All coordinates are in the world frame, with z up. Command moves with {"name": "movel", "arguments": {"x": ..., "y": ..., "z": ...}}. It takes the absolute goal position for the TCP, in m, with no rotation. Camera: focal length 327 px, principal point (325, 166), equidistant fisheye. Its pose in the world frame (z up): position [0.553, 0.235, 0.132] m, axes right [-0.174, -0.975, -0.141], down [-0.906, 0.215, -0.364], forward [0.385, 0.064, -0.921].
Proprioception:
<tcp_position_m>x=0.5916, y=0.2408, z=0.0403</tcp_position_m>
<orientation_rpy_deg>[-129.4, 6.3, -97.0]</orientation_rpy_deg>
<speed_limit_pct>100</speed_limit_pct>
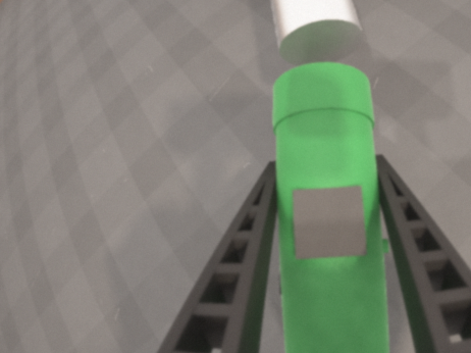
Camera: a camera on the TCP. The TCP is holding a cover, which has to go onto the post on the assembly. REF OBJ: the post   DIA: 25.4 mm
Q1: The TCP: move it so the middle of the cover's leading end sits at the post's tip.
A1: {"name": "movel", "arguments": {"x": 0.6003, "y": 0.2377, "z": 0.0502}}
